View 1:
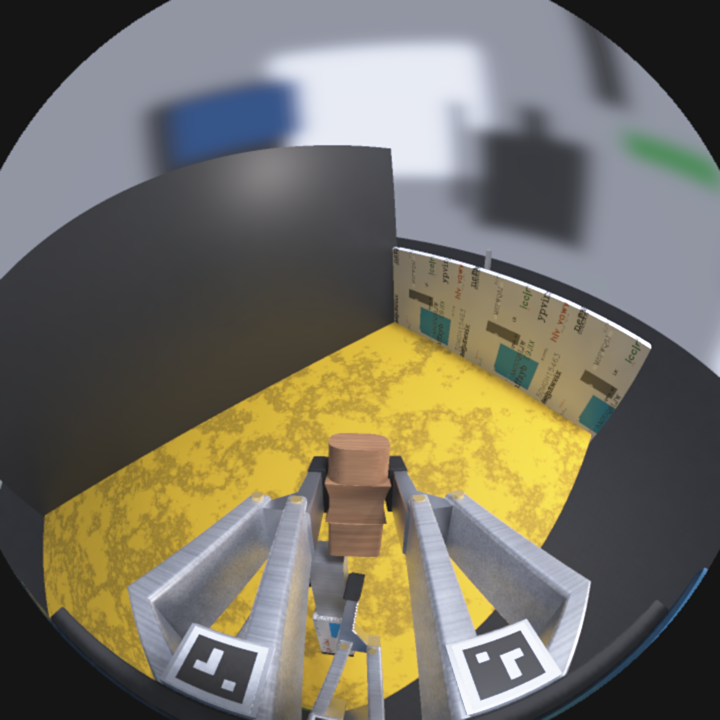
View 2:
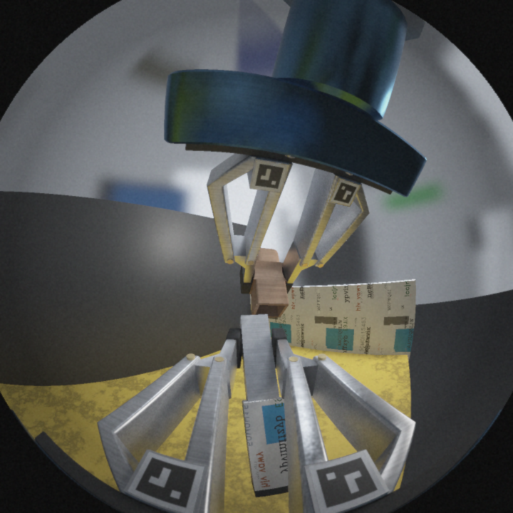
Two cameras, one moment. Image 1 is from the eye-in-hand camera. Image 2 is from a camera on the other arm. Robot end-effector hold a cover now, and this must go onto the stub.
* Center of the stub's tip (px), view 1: (327, 552)
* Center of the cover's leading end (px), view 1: (354, 541)
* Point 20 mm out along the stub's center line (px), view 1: (325, 526)
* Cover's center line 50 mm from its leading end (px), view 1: (358, 464)
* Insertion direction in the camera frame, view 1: [0.01, 1.00, 0.02]
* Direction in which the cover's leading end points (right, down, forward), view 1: [-0.05, 1.00, 0.02]
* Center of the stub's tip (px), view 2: (252, 320)
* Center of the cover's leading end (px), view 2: (269, 311)
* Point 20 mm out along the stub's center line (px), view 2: (250, 298)
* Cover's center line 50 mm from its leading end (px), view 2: (264, 265)
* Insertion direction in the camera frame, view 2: [0.10, 0.73, -0.67]
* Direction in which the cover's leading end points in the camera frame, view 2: [0.05, 0.73, -0.68]
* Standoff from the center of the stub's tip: 8.1 mm
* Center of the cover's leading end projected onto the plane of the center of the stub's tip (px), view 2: (271, 320)
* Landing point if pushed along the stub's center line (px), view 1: (354, 551)
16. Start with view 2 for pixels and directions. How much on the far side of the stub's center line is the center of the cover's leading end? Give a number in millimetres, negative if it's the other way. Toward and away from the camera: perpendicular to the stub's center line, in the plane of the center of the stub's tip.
5.1
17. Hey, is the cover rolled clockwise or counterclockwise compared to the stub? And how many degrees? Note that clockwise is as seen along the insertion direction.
Counterclockwise, 4 degrees
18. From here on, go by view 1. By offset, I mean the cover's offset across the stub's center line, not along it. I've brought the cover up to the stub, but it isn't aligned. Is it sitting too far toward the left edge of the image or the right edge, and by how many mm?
The right edge, 15.1 mm
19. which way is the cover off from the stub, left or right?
right
